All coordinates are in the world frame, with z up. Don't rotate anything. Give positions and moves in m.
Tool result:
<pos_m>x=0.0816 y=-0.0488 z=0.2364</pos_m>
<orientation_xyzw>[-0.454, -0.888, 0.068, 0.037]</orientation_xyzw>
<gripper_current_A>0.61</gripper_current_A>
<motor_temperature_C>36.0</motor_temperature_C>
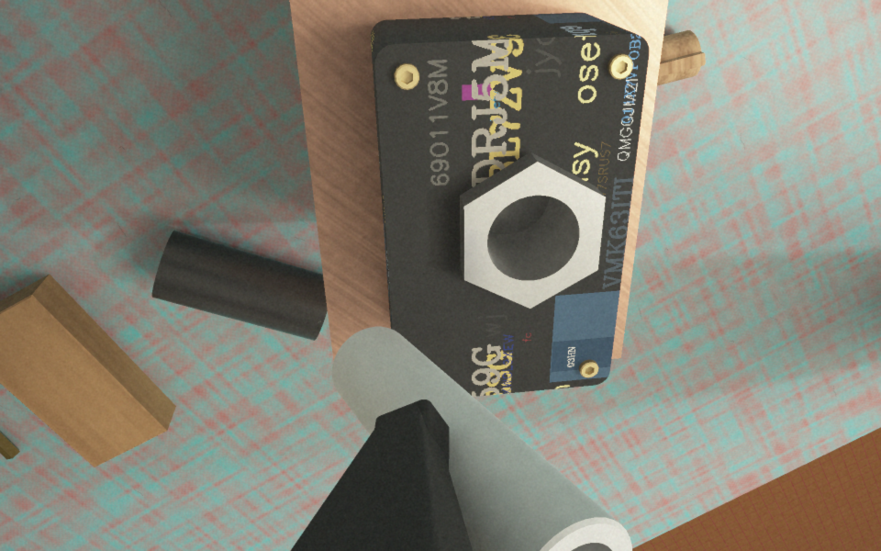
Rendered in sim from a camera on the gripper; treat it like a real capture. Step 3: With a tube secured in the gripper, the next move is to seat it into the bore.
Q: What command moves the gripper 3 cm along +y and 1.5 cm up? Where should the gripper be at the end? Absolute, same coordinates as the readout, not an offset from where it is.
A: x=0.0816 y=-0.0188 z=0.2514

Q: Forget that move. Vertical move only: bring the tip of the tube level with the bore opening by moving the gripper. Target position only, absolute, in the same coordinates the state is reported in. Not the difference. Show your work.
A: Now at x=0.0816 y=-0.0488 z=0.2364
Move by x=0.0000 y=0.0000 z=-0.0109
x: 0.0816 + 0.0000 = 0.0816
y: -0.0488 + 0.0000 = -0.0488
z: 0.2364 - 0.0109 = 0.2255
Final answer: x=0.0816 y=-0.0488 z=0.2255
